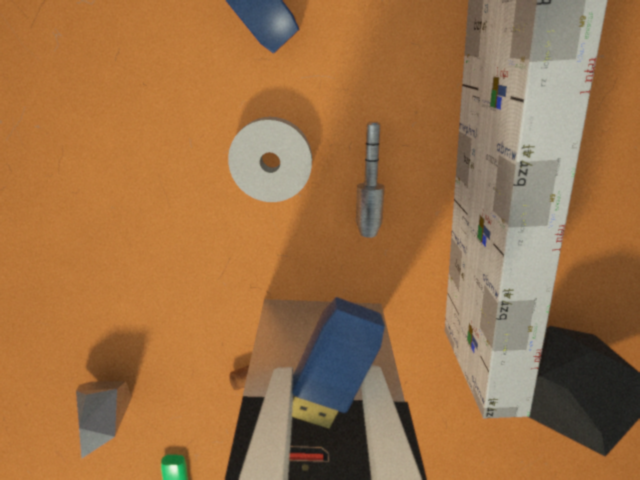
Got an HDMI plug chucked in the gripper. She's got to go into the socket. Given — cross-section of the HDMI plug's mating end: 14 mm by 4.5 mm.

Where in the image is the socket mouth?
[305, 453]
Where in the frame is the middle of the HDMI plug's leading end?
[307, 416]
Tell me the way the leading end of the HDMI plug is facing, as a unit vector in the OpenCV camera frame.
[-0.38, 0.88, 0.28]
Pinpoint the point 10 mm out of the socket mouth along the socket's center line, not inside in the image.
[306, 431]
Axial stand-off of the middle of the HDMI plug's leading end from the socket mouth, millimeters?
14.9 mm
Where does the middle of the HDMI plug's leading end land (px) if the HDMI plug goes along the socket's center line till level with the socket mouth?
[306, 451]
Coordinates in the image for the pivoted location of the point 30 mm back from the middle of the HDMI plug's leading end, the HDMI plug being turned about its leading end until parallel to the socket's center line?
[311, 337]
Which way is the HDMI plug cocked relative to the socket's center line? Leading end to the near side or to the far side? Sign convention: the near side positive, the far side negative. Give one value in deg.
+6
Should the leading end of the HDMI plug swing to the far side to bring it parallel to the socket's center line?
yes
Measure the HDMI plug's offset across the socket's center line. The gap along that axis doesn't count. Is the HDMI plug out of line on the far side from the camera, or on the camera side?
On the far side from the camera, 0.9 mm.
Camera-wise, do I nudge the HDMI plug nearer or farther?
nearer
